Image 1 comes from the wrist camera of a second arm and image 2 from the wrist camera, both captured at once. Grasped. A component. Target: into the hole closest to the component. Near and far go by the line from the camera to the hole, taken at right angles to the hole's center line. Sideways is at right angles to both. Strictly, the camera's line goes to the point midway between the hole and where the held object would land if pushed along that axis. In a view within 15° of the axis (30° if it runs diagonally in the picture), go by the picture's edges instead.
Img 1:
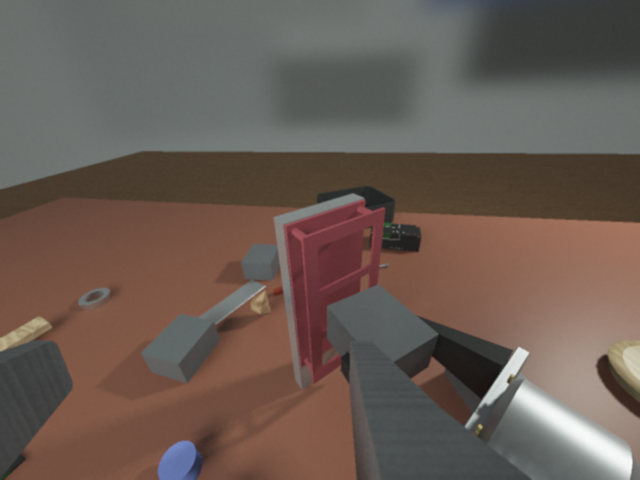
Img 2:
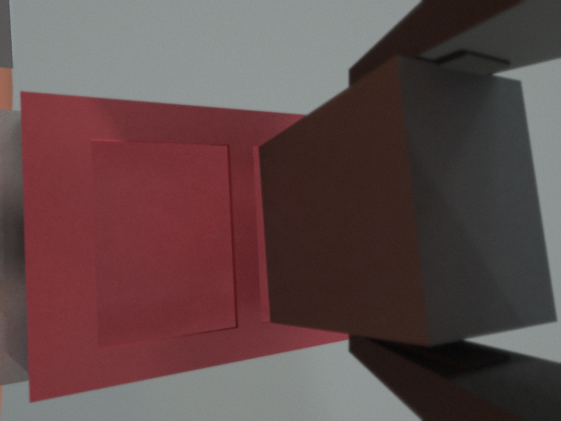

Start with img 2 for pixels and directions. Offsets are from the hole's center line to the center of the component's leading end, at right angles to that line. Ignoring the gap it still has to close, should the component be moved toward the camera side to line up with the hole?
No
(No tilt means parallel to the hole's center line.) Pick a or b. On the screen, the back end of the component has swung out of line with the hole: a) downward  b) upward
b
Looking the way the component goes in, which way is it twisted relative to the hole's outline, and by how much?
Clockwise, 1.6°
